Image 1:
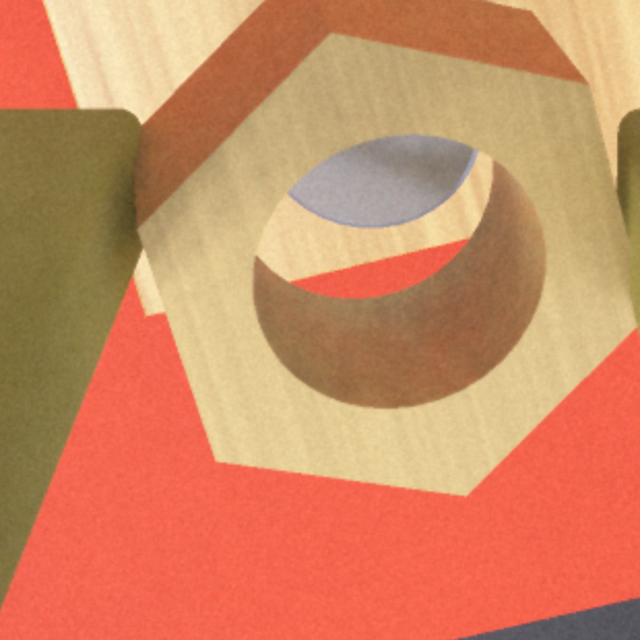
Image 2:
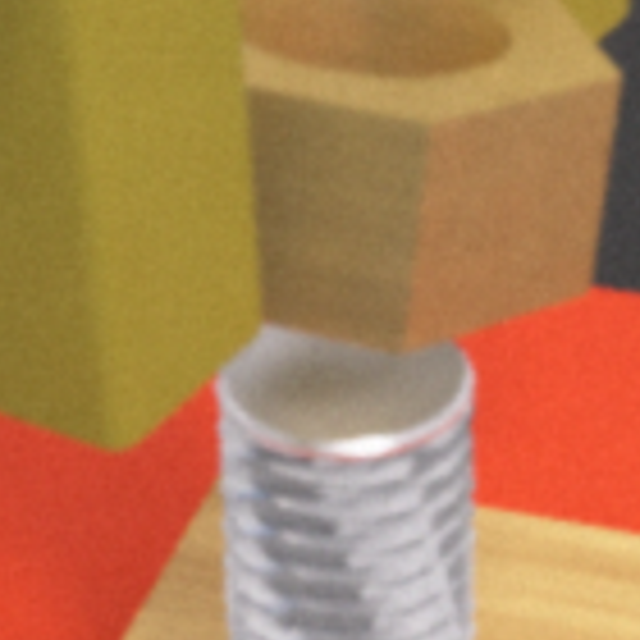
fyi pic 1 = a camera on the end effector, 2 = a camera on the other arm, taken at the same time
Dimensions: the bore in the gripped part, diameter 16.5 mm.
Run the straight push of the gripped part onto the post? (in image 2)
No. Tilt the gripped part's back end 7° to the left and 9° nearer to the camera, pivoting on its leading end. Then guide it straight on.

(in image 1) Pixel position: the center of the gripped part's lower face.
[364, 177]

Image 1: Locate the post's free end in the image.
[369, 125]

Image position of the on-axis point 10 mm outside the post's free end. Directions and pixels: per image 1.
[363, 182]

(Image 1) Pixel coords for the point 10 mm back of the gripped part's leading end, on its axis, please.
[390, 246]

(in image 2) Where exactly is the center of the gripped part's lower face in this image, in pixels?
[343, 245]

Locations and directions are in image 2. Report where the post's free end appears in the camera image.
[345, 371]

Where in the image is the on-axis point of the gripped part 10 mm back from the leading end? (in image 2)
[359, 84]

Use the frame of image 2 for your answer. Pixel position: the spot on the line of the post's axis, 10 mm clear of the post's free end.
[342, 231]

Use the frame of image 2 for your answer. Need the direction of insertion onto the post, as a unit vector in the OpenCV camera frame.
[-0.01, 0.81, 0.59]

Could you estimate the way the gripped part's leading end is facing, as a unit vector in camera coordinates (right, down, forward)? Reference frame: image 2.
[-0.12, 0.88, 0.45]

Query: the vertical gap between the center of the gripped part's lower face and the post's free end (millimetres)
9.0 mm

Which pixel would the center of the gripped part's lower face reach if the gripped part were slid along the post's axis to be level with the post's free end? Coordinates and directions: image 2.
[345, 372]

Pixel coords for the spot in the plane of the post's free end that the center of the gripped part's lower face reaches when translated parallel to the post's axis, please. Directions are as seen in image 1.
[369, 126]
